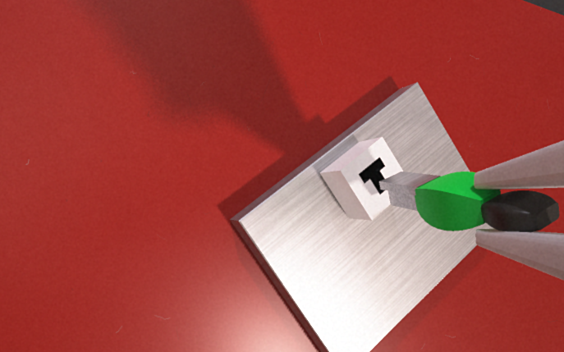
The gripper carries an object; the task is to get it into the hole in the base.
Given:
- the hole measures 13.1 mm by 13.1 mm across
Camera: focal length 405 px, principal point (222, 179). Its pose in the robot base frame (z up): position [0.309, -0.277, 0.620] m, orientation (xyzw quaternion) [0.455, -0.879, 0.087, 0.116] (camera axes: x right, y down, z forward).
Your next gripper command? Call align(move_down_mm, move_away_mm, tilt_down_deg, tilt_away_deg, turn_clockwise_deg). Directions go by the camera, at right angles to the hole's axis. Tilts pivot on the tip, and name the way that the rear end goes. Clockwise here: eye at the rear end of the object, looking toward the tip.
align(-5.1, -0.3, -9, -7, -15)

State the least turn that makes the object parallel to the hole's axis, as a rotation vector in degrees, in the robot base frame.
[-1, 11, 0]

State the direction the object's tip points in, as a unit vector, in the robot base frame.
[0.20, 0.01, -0.98]

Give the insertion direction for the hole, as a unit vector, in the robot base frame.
[0.00, 0.00, -1.00]

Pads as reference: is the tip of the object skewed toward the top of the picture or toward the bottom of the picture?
Up

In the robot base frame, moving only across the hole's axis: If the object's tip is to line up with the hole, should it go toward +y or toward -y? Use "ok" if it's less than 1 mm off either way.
-y

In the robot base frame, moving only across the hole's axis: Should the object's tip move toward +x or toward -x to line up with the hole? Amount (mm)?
+x, 4 mm

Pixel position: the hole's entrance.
(377, 178)

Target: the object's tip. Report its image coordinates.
(392, 189)

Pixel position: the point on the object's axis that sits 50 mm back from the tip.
(525, 212)

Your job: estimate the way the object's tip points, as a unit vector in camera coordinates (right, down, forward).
[-0.40, -0.11, 0.91]

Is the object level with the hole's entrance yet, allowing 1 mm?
No

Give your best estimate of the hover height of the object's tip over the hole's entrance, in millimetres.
8 mm

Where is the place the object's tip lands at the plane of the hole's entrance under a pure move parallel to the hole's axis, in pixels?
(378, 190)

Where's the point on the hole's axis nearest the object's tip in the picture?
(390, 177)

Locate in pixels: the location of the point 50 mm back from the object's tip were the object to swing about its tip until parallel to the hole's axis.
(511, 185)
